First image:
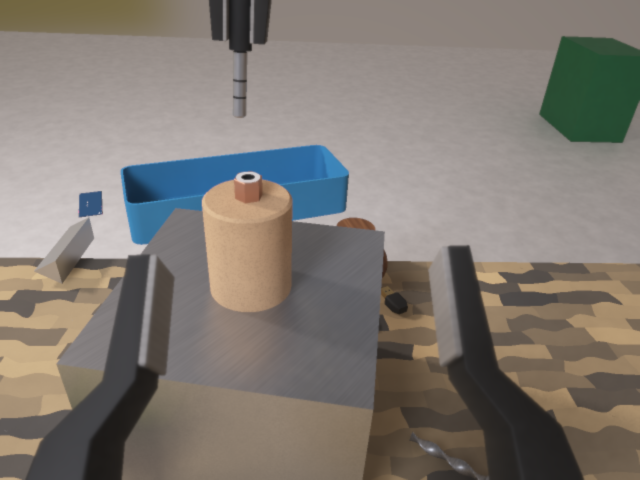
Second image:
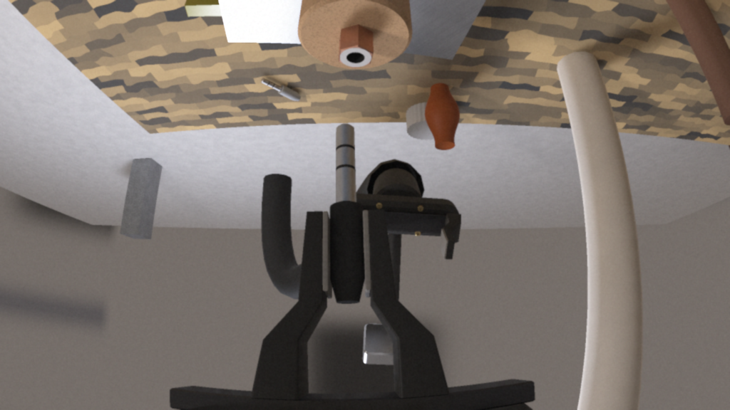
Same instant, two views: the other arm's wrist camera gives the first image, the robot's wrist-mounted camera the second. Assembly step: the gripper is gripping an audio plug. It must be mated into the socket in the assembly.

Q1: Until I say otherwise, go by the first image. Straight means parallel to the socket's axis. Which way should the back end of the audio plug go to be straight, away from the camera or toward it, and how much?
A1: Toward the camera, 6 degrees.
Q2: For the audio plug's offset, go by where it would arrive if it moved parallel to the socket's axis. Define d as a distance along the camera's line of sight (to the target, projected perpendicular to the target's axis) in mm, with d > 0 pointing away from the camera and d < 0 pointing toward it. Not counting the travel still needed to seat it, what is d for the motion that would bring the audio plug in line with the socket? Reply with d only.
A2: -1
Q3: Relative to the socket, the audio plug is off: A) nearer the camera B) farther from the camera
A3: B
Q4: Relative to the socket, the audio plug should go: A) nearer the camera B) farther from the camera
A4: A
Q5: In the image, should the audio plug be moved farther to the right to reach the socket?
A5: Yes
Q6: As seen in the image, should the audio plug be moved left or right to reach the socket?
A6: Right
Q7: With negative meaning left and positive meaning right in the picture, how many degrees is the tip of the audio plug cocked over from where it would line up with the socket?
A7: -3°
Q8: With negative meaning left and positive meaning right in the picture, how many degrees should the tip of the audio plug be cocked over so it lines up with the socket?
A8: 3°
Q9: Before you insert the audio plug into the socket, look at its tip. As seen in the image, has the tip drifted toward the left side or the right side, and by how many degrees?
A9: The left side, 3 degrees
